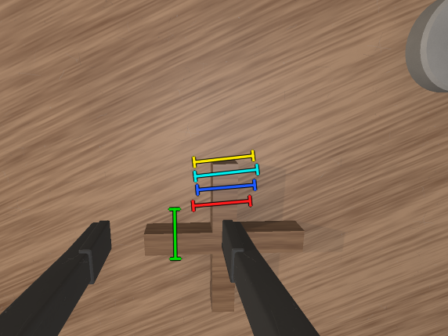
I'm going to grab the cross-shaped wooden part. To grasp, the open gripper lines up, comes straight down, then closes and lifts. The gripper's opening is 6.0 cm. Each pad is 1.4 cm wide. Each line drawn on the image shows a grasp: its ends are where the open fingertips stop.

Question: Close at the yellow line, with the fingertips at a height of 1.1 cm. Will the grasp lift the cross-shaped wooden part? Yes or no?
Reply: Yes
